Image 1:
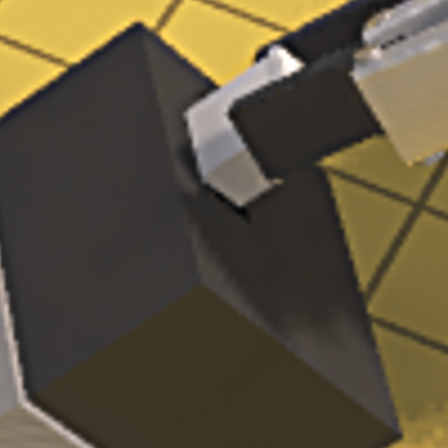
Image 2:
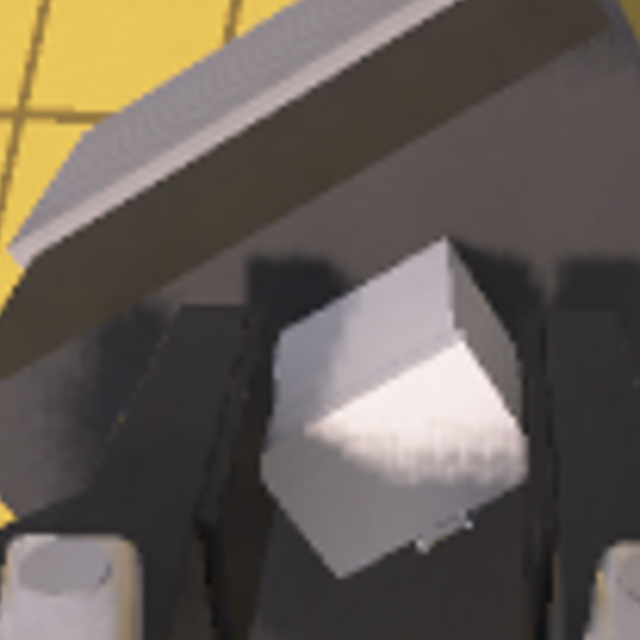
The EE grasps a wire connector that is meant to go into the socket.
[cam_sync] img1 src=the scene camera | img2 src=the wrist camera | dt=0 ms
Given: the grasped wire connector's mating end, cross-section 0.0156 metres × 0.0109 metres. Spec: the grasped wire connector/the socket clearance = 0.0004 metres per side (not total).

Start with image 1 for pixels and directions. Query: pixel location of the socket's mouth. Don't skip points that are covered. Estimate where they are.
(222,174)
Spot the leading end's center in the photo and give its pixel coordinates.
(210,160)
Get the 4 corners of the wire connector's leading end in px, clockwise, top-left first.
(183,113), (221,142), (238,207), (200,177)
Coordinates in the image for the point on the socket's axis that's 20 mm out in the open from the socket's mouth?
(312,113)
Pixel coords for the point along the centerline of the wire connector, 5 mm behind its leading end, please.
(233,144)
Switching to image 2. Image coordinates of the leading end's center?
(398,338)
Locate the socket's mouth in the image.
(405,374)
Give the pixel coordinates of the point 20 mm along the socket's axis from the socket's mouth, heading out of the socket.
(406,497)
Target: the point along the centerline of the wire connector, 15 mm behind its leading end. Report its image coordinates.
(398,424)
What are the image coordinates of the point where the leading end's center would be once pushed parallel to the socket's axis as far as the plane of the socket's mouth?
(398,337)
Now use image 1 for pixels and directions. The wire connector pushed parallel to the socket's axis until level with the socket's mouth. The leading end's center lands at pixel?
(210,160)
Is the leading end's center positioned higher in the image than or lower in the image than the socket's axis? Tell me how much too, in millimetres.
Higher, 3.1 mm
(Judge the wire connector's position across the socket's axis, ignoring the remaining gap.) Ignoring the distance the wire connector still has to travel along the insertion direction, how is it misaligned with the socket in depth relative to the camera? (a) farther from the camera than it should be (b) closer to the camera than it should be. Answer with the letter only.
b
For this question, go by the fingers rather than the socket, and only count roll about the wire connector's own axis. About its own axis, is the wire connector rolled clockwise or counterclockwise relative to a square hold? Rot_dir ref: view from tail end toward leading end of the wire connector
Counterclockwise
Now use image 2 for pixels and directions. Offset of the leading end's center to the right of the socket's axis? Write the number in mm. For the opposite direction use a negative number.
-0.6
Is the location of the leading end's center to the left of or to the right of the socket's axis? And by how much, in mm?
Left, 0.6 mm
